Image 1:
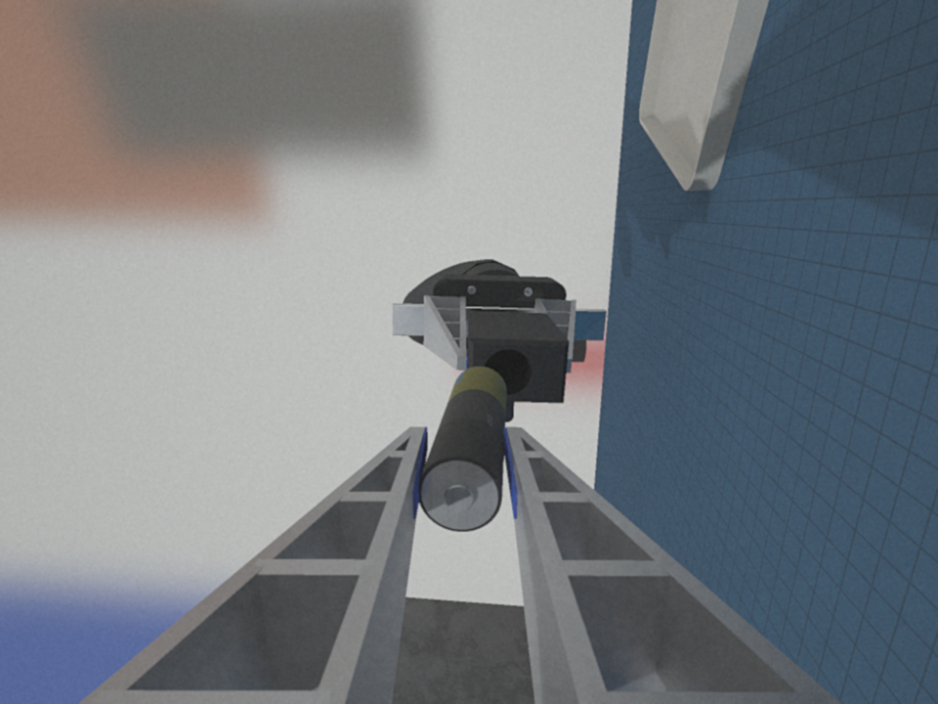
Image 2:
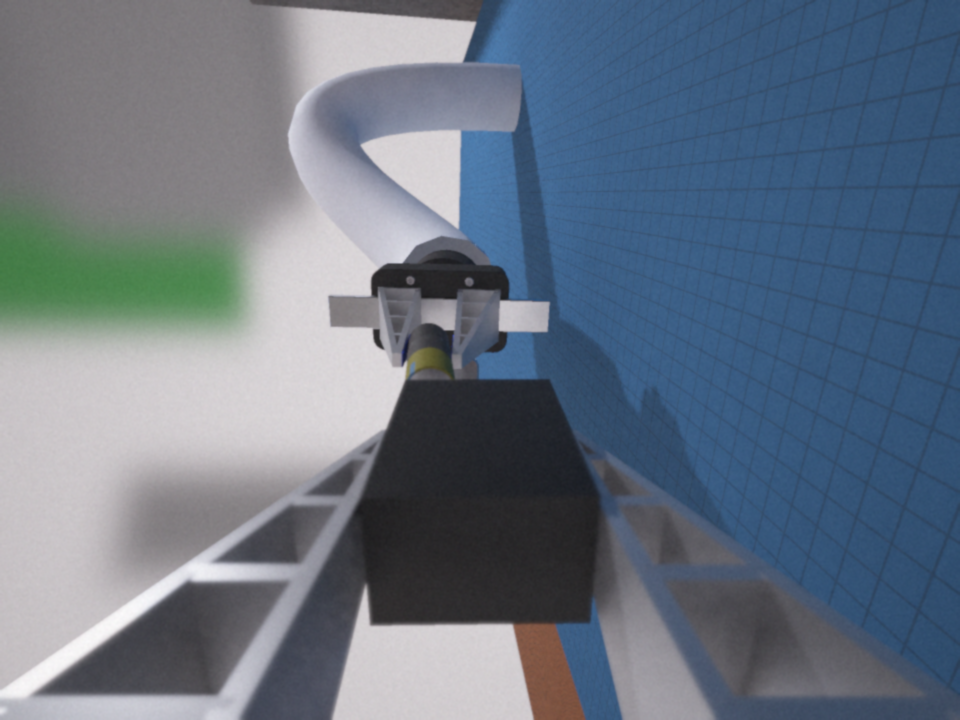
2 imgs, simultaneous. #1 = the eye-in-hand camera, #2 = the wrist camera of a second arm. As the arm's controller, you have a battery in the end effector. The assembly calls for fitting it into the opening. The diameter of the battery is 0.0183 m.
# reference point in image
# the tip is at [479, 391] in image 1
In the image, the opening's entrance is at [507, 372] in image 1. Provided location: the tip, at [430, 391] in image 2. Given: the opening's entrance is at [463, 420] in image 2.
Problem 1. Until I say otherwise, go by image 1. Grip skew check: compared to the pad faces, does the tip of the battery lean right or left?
right

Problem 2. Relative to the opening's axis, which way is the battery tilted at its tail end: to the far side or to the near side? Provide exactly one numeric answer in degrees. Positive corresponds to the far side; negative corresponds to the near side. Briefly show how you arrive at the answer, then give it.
If it were straight, the battery would be seen about 20° from end-on
It's seen about 20° from end-on
Its tail end leans 20 - 20 = 0°
Answer: 0

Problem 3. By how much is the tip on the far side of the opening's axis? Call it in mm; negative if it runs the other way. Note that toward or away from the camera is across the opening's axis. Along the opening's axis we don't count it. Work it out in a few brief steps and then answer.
Tip at [479, 391], opening at [507, 372]
Gap along the axis ≈ 28.4 mm
Pushed straight in, it lands at [478, 366]
Its miss has a component of 10.1 px to the near side
Scale that way ≈ 2.39 px/mm
Offset = 10.1 / 2.39 = 4.2 mm
Answer: -4.2

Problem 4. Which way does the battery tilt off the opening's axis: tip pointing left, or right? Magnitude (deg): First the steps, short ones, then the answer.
Tip at [479, 391]
50 mm back along its center line: [466, 462]
If it were straight, that would be at [484, 463]
The difference has a component of 18.4 px left
At about 4.11 px/mm, that's 18.4 / 4.11 = 4.5 mm
Its tail end leans asin(4.5 / 50) = 5° that way, so its tip points right
Answer: right, 5°
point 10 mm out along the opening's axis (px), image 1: [509, 380]
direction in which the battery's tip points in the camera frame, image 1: [0.09, -0.26, 0.96]
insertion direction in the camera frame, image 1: [0.00, -0.27, 0.96]
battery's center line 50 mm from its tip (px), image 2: [429, 350]
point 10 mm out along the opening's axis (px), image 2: [463, 407]
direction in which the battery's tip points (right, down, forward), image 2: [0.11, 0.30, -0.95]
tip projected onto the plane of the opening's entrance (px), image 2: [422, 426]
